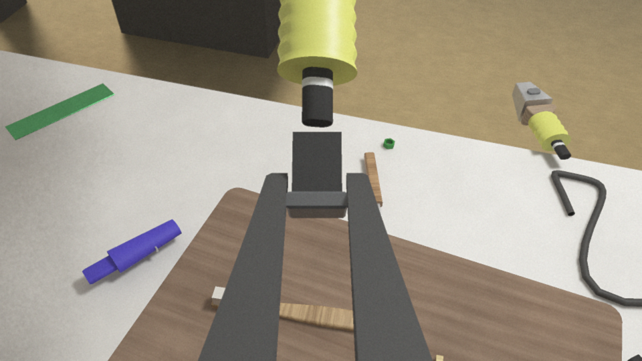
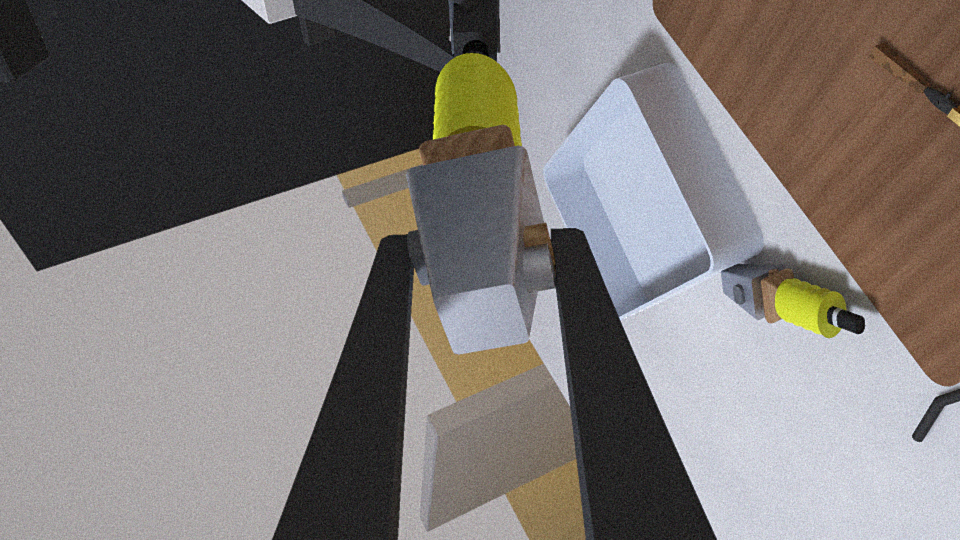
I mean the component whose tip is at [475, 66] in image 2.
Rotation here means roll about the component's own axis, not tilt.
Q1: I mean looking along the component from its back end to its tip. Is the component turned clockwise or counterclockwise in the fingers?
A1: counterclockwise

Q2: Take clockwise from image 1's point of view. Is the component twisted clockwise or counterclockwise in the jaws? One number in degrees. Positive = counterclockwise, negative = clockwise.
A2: -11
